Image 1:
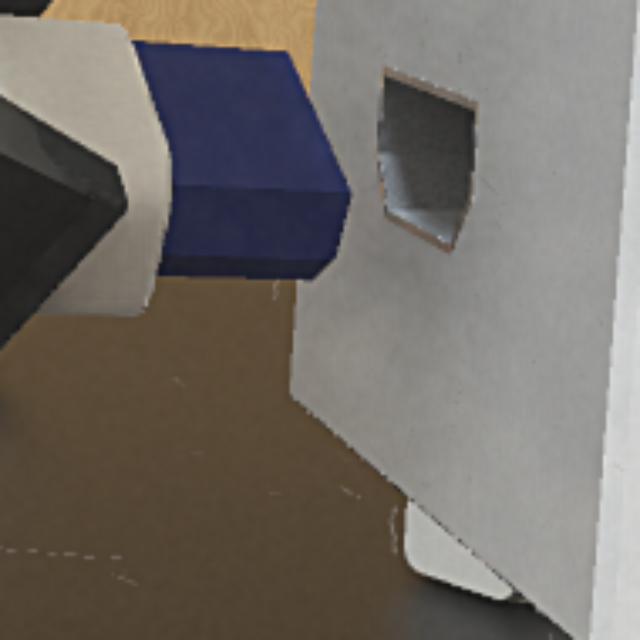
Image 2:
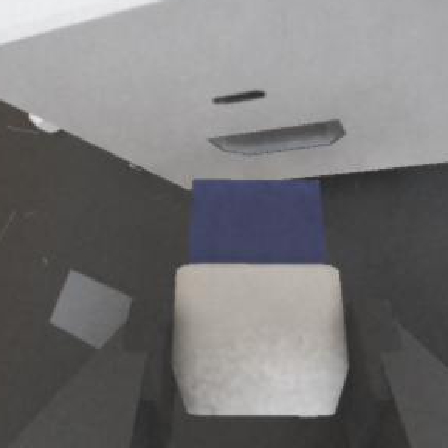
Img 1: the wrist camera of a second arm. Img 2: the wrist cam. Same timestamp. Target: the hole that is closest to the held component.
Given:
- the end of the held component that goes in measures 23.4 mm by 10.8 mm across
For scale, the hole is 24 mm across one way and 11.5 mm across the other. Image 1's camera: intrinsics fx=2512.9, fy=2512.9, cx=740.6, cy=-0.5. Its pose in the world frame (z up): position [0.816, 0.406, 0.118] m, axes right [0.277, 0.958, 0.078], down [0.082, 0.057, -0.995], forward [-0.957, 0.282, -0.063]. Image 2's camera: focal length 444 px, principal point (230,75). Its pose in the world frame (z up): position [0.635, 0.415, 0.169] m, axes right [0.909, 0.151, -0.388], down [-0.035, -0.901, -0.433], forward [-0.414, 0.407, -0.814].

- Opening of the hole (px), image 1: (423,159)
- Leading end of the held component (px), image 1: (307,173)
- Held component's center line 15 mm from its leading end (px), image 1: (131,165)
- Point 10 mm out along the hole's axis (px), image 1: (307,157)
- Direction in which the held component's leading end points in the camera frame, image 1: [0.89, 0.08, 0.45]
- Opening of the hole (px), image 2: (279,140)
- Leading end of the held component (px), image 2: (254,187)
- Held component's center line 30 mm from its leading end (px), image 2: (258,370)
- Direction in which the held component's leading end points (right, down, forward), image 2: [0.00, -0.86, 0.50]
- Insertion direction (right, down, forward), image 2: [0.00, -0.88, 0.47]
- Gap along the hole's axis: 8.1 mm
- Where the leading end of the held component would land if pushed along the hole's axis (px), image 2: (253,147)
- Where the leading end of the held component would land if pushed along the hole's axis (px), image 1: (398,175)
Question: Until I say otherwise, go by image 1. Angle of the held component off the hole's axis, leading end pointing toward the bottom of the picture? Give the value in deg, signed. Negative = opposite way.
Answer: 2
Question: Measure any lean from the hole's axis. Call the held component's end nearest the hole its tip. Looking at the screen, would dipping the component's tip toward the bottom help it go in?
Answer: No
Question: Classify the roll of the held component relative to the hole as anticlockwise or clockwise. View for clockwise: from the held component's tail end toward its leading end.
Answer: Clockwise
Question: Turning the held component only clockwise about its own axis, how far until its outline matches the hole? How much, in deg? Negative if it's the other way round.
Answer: -23
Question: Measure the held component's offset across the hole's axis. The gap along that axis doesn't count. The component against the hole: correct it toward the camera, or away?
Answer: toward the camera
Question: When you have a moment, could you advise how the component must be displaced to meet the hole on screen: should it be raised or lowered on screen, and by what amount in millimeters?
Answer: Raised, 1.4 mm
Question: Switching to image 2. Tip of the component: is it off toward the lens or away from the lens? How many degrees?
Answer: Away from the lens, 2°
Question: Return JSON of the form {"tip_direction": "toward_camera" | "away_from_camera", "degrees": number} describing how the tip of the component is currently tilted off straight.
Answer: {"tip_direction": "away_from_camera", "degrees": 2}
